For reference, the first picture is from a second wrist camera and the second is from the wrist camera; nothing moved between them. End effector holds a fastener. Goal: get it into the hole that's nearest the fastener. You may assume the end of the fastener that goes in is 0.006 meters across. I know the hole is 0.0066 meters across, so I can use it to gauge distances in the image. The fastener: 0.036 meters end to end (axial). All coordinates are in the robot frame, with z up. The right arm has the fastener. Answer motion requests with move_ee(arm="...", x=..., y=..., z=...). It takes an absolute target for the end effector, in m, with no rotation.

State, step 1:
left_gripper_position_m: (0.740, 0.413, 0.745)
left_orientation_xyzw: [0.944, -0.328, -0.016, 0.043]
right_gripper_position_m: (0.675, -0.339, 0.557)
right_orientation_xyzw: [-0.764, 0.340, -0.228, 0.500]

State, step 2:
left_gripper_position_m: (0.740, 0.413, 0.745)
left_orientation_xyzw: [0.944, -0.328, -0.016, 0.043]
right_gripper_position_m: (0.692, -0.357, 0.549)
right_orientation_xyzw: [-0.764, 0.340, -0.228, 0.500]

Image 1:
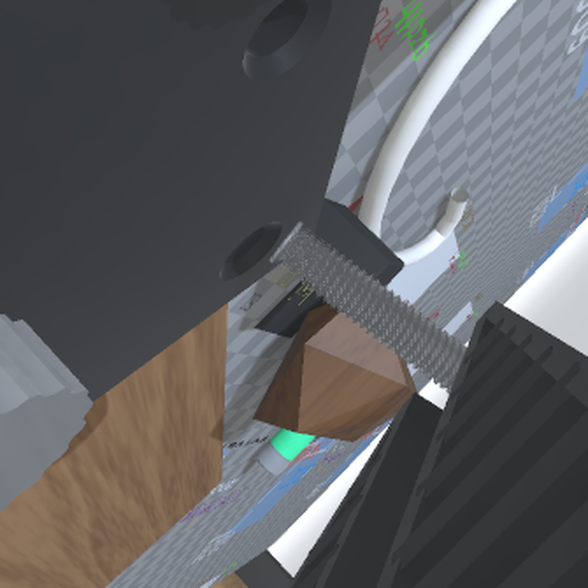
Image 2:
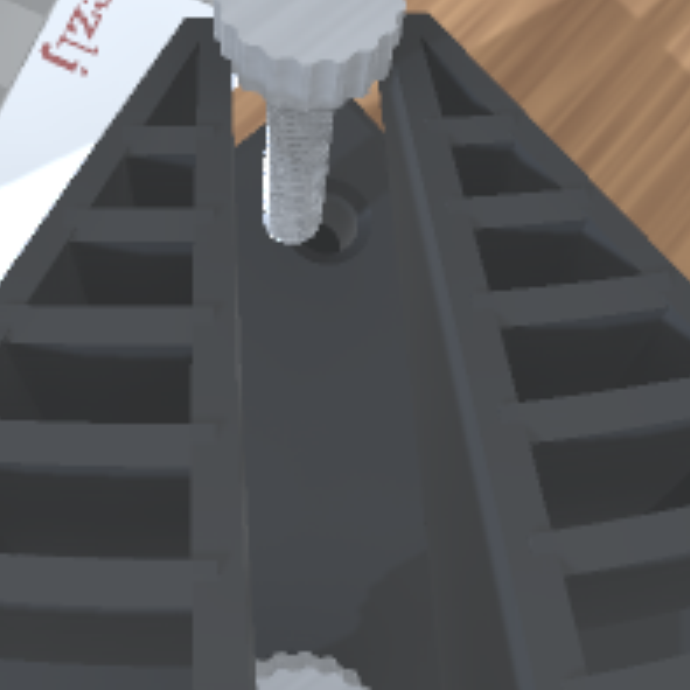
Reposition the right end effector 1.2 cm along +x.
move_ee(arm="right", x=0.704, y=-0.357, z=0.549)
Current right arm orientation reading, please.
[-0.764, 0.340, -0.228, 0.500]
